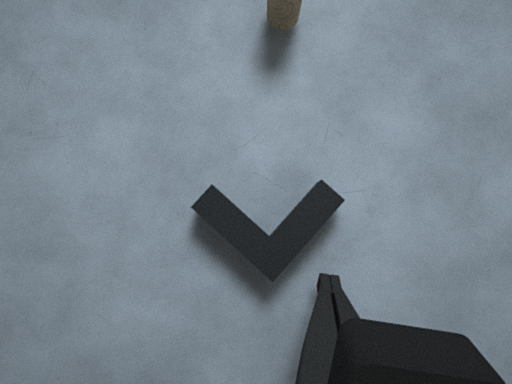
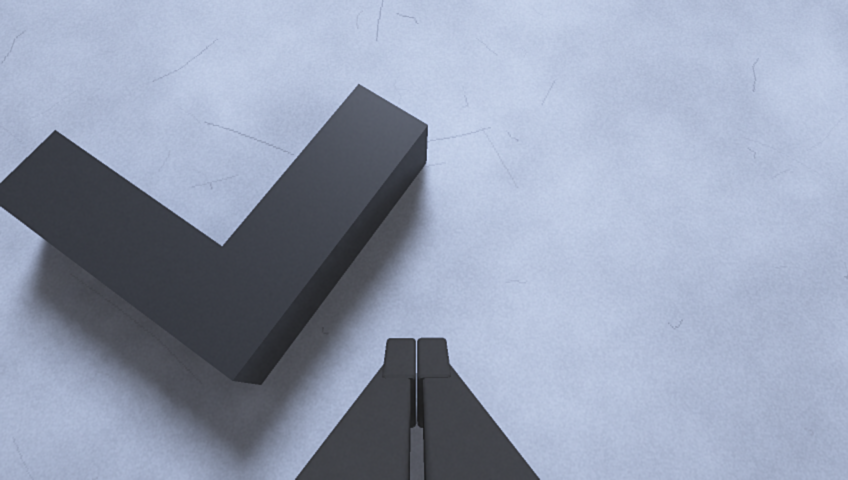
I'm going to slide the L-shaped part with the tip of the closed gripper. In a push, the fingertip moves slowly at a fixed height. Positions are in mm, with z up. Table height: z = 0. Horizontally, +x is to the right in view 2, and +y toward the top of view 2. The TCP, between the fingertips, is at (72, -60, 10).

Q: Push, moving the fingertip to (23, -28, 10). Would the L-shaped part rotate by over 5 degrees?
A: No.
